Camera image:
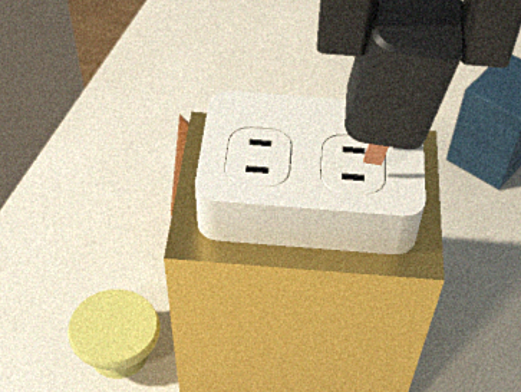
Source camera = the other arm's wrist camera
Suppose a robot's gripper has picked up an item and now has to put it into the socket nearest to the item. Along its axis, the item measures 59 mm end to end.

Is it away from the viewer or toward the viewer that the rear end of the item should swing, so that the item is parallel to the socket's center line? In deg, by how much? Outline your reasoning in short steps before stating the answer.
If it were straight, the item would be seen about 45° from end-on
It's seen about 40° from end-on
Its rear end leans 45 - 40 = 5° toward the viewer, so its tip points away from the viewer
=> 5 deg away
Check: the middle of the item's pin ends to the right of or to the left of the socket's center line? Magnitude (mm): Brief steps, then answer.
Tip at [372, 147], socket at [353, 163]
Gap along the axis ≈ 8.3 mm
Pushed straight in, it lands at [369, 165]
Its miss has a component of 16.2 px to the right
Scale that way ≈ 2.93 px/mm
Offset = 16.2 / 2.93 = 5.5 mm
=> 5.5 mm right
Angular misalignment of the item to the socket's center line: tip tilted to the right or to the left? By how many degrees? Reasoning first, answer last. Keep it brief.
Tip at [372, 147]
50 mm back along its center line: [411, 40]
If it were straight, that would be at [394, 24]
The difference has a component of 19.4 px to the right
At about 3.51 px/mm, that's 19.4 / 3.51 = 5.5 mm
Its rear end leans asin(5.5 / 50) = 6° that way, so its tip points to the left
=> 6 deg left
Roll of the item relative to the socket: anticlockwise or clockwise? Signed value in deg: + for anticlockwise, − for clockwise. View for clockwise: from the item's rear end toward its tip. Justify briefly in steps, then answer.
Across its tip, its midline runs from [363, 146] to [381, 149]
Matched to the socket, that would run from [363, 146] to [381, 149]
So it's rolled about 0°
=> 0
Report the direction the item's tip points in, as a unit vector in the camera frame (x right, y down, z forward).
[-0.14, 0.48, 0.87]
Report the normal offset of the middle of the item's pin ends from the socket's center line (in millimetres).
5.5
